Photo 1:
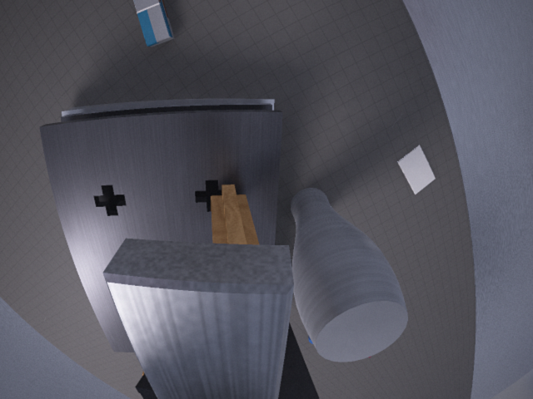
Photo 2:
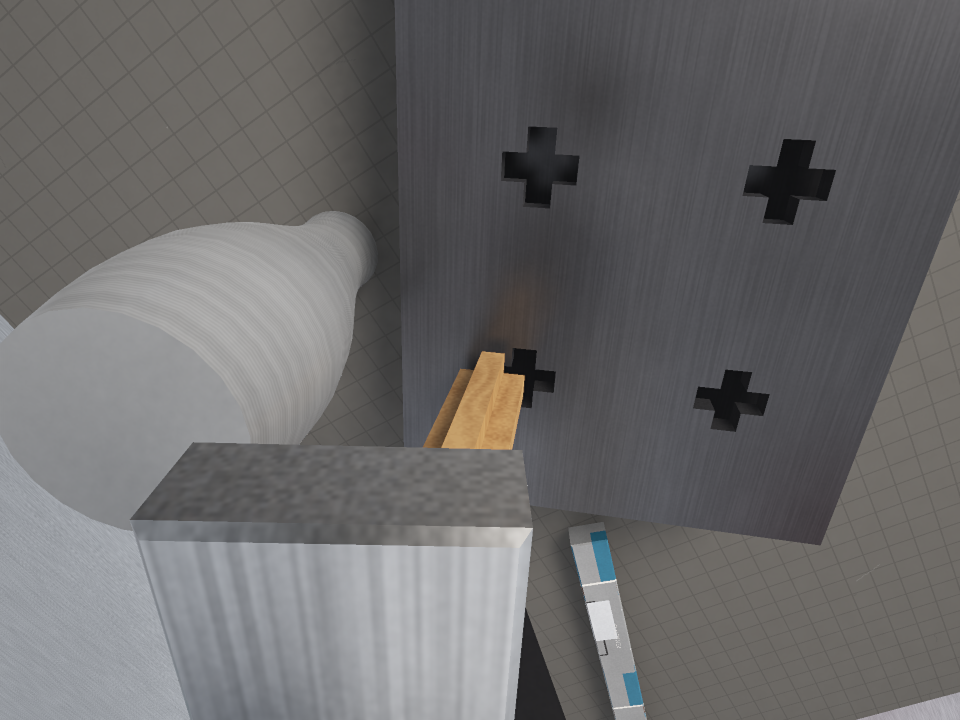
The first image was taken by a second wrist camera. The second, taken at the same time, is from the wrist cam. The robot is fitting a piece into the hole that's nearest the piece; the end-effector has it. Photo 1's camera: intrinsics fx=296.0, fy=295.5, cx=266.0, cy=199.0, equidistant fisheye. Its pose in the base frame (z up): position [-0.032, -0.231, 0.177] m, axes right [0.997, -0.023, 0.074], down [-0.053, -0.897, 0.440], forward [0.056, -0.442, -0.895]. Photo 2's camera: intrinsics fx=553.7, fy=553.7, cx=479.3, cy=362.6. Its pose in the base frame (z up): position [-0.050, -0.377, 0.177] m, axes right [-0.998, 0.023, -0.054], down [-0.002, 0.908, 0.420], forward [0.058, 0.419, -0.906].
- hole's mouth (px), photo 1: (212, 196)
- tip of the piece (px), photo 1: (228, 200)
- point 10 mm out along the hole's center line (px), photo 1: (212, 204)
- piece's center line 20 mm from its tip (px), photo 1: (231, 218)
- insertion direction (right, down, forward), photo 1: [-0.18, -0.44, 0.88]
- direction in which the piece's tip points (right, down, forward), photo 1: [-0.18, -0.46, 0.87]
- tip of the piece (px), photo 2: (492, 381)
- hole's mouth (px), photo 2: (522, 378)
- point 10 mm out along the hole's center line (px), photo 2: (519, 393)
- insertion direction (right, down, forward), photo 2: [0.16, -0.41, 0.90]
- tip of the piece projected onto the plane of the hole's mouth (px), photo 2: (494, 374)
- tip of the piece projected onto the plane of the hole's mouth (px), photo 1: (227, 196)

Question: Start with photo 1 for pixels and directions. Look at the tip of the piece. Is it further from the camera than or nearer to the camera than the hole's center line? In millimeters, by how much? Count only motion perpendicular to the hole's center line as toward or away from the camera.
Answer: further, 1.0 mm

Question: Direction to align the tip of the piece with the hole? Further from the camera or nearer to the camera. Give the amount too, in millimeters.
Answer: nearer, 1.0 mm

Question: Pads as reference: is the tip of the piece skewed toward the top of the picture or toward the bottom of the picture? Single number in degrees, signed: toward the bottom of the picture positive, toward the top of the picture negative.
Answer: -1.8

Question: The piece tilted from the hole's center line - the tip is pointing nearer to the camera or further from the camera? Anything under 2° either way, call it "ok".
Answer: ok

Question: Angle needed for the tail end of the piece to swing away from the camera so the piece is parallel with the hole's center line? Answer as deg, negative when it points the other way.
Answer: -1.2
